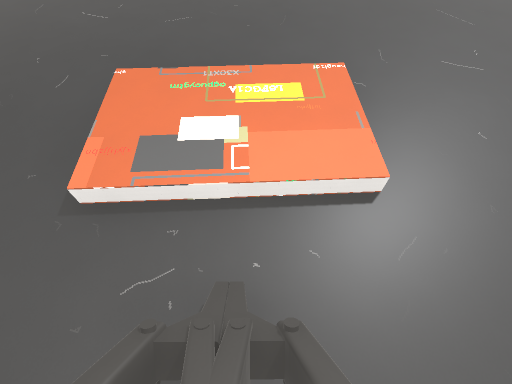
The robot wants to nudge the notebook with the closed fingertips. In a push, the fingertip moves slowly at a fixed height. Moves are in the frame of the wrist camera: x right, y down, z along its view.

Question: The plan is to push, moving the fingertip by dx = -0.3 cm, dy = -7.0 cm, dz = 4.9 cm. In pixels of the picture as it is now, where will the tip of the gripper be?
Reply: [231, 140]

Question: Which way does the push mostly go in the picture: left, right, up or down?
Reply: up

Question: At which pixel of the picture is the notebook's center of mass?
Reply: [231, 122]

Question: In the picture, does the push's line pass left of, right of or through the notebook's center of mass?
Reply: Through it

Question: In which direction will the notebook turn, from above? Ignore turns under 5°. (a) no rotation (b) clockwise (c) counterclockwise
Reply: a

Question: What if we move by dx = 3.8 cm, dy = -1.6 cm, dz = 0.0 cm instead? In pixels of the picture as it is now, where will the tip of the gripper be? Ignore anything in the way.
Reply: [328, 253]
